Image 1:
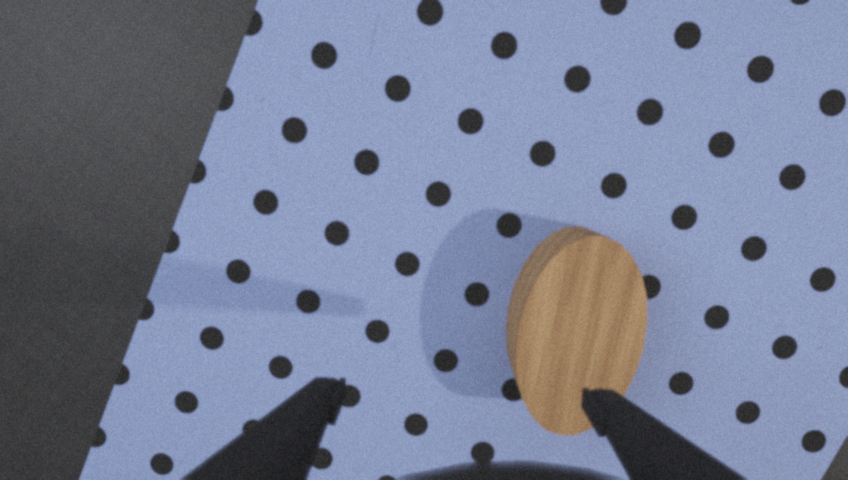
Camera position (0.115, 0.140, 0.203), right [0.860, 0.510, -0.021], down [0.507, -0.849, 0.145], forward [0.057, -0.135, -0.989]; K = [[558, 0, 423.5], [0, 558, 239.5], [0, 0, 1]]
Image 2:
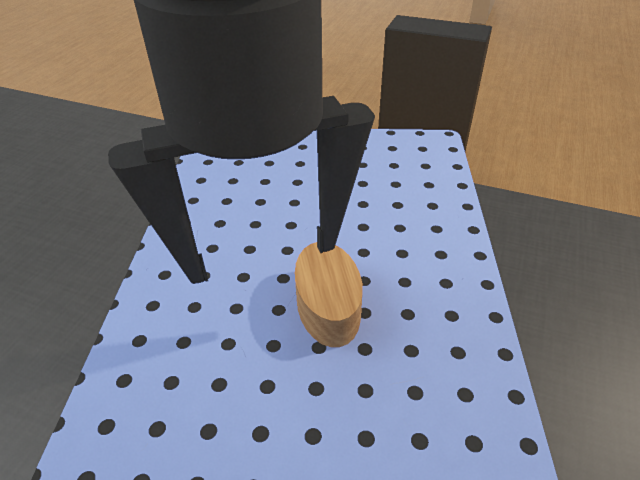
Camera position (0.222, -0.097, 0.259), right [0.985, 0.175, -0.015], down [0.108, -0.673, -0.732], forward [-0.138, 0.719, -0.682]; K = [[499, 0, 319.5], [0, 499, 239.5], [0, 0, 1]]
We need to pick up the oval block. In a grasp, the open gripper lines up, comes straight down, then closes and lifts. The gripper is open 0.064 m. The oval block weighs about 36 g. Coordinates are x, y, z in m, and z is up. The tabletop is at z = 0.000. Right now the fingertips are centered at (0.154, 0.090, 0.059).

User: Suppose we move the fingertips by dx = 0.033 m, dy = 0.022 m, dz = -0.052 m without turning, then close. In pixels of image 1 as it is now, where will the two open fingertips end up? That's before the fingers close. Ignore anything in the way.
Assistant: (477, 324) and (654, 331)

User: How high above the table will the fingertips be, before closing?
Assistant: 0.007 m

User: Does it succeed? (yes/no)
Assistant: yes

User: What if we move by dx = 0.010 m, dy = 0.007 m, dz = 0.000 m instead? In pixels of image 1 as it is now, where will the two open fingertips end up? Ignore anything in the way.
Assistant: (390, 386) and (626, 396)

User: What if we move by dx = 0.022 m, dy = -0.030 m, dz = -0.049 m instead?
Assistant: (380, 427) and (553, 435)

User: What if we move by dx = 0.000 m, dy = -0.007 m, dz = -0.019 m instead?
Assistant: (344, 380) and (552, 389)
